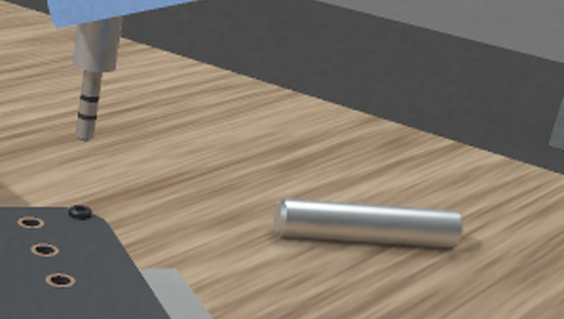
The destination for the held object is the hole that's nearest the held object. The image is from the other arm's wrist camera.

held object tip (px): x=84, y=138
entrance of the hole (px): x=60, y=280
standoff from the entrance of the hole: 31.0 mm
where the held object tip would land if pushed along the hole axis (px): x=71, y=285
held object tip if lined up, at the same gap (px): x=72, y=134
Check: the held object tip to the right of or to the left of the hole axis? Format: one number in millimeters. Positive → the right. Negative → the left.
2.3
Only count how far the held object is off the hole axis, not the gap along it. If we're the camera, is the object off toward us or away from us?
toward us
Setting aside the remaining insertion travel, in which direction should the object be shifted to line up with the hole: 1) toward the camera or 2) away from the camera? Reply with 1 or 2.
2
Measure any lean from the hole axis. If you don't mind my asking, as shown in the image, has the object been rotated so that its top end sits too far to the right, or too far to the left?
Its top end sits 2° too far to the right.
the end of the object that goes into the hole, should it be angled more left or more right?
right
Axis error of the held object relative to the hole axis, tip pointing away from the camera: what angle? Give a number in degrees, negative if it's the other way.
1
